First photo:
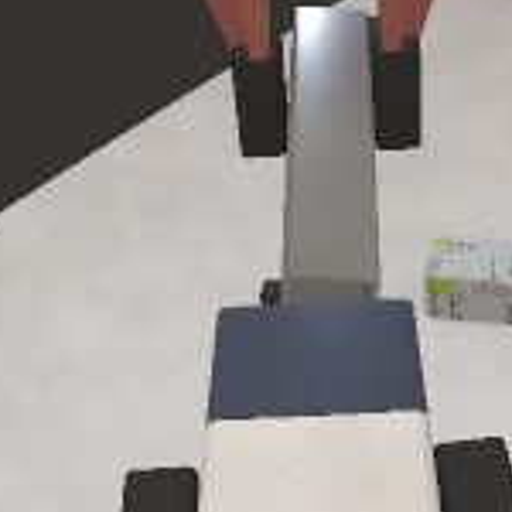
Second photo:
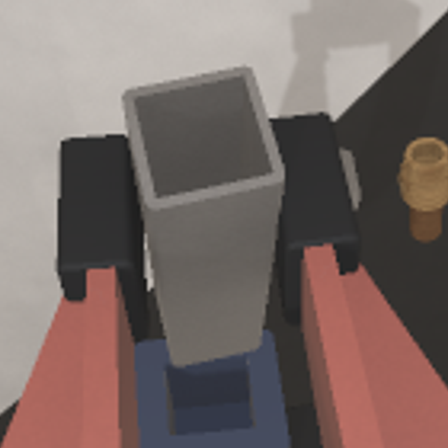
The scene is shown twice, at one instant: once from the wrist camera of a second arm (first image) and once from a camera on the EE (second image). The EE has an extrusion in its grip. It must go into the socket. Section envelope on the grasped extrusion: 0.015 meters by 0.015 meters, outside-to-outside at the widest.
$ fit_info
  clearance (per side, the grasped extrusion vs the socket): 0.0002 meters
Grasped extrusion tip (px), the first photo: (328, 306)
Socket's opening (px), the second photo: (208, 395)
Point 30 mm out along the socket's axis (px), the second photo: (197, 312)

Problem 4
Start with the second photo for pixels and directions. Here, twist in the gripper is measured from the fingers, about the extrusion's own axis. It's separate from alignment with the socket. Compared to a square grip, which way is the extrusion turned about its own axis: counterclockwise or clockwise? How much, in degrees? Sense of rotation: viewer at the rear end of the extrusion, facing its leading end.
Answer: 8° counterclockwise
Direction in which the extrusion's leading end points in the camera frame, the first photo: [0.01, 0.73, -0.69]

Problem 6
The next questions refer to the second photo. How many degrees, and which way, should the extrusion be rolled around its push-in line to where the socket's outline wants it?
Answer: 8° clockwise.
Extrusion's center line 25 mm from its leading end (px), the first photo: (328, 190)

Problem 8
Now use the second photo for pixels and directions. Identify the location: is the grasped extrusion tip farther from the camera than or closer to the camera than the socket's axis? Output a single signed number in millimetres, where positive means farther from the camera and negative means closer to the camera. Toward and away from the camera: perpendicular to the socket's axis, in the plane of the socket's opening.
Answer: 4.4

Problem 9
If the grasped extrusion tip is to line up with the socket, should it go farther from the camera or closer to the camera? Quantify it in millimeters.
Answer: 4.4 mm closer
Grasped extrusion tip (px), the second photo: (207, 317)

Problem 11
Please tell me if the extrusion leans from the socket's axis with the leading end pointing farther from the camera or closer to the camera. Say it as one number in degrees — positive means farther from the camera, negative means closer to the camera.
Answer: 15

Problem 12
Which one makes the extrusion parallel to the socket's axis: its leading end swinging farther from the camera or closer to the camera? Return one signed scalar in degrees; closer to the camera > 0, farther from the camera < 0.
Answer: 15
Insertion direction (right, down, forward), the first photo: [0.03, 0.53, -0.85]

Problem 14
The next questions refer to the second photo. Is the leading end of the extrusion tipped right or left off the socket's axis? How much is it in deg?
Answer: 1° left
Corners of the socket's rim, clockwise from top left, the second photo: (164, 363), (246, 355), (256, 427), (169, 436)

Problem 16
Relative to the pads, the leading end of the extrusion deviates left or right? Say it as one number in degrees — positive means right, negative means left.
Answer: -2
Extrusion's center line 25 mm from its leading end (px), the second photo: (205, 268)
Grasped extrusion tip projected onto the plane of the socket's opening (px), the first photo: (331, 397)
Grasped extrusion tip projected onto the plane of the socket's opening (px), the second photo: (214, 374)
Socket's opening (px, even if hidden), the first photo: (320, 375)

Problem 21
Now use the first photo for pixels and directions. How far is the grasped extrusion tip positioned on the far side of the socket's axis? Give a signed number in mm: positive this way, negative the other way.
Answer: 4.4
